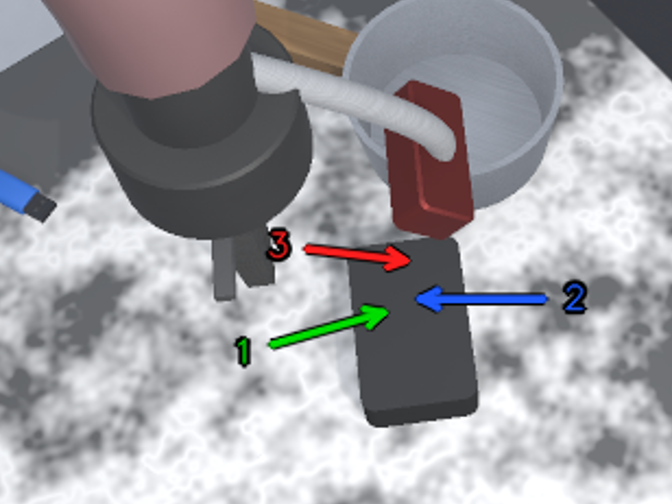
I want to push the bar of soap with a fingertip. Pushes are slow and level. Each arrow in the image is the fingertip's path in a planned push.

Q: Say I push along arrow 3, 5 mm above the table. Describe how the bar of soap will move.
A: It slides, and turns clockwise by about 30° (seen from above).
